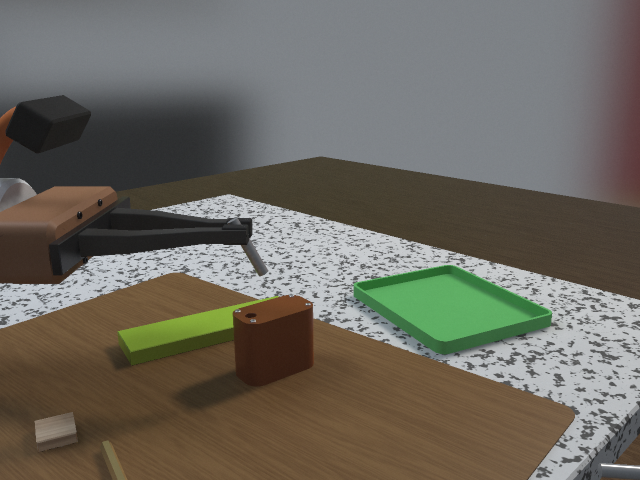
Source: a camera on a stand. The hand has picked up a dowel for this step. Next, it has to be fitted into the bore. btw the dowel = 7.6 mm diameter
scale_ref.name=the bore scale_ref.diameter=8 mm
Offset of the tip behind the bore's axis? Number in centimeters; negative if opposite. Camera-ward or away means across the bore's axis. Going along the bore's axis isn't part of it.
-0.28
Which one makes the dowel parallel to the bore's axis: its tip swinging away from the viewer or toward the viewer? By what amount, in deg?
3 degrees away
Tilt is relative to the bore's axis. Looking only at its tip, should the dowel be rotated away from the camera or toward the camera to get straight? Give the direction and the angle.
Away from the camera, 3°
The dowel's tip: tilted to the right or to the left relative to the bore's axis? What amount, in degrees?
27 degrees right
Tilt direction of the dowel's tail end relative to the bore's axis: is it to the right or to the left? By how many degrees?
27 degrees left
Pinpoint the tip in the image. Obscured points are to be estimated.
[263, 273]
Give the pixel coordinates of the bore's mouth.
[250, 315]
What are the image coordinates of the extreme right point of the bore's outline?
[256, 314]
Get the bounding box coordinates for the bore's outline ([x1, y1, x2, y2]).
[244, 312, 256, 317]
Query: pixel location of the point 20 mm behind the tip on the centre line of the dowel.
[249, 248]
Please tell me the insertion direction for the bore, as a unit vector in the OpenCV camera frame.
[0.01, 0.96, 0.30]
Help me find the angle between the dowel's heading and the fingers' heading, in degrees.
63
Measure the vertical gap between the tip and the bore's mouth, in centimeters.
3.18
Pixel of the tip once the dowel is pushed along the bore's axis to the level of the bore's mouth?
[265, 316]
